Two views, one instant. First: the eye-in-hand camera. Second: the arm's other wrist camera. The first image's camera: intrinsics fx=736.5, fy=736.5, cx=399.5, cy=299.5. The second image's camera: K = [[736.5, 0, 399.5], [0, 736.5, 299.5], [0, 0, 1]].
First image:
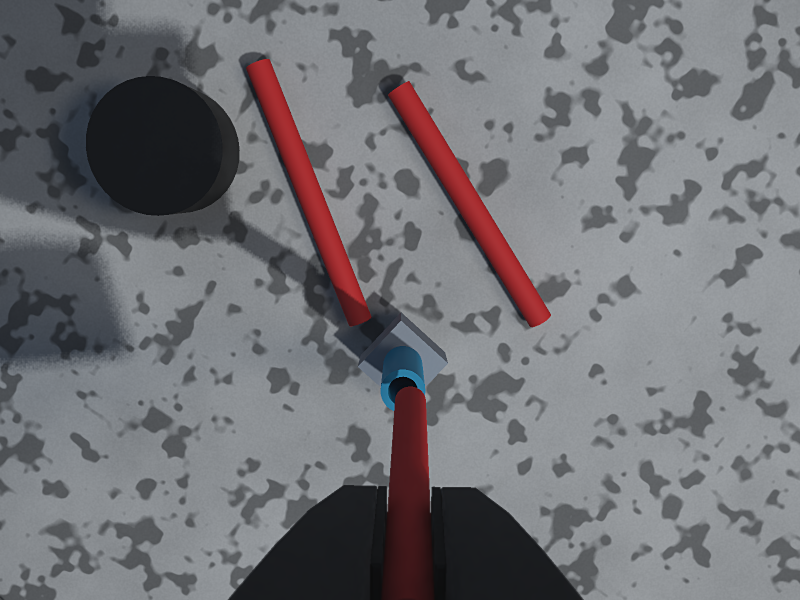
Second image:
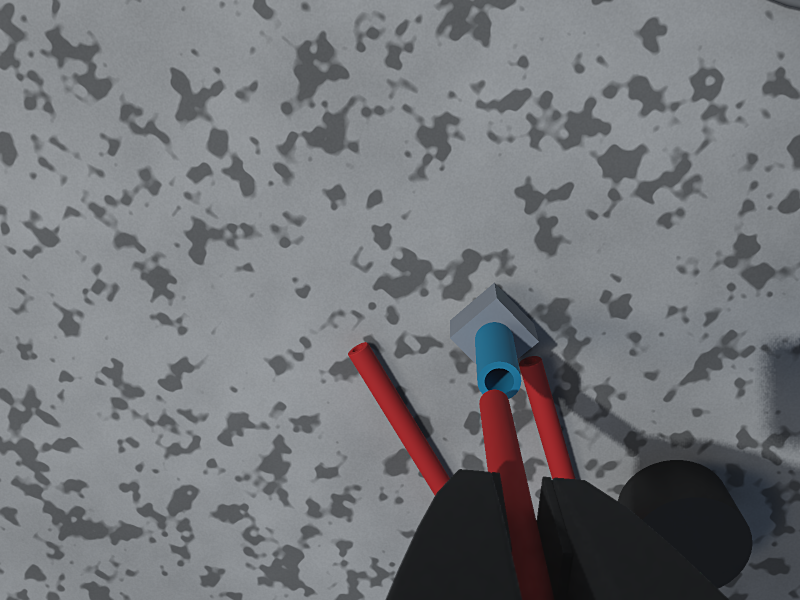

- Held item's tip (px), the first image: (410, 401)
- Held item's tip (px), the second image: (494, 403)
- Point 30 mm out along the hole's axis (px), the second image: (506, 438)
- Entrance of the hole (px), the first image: (402, 391)
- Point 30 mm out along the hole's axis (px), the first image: (403, 428)
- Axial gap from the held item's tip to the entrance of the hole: 12 mm
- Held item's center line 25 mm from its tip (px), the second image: (502, 447)
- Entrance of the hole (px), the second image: (499, 381)
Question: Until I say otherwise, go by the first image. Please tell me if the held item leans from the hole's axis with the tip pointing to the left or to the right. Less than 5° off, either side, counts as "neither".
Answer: neither
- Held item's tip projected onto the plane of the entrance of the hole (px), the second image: (492, 383)
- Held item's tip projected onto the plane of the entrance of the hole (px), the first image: (409, 388)
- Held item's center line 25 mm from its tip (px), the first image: (409, 443)
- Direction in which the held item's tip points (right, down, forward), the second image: [0.05, -0.26, 0.96]
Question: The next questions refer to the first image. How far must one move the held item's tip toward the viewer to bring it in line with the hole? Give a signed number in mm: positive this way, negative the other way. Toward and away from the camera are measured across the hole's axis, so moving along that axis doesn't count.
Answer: -1
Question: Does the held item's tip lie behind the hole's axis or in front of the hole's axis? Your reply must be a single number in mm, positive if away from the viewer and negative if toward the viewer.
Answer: -1
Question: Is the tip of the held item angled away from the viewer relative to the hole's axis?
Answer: No
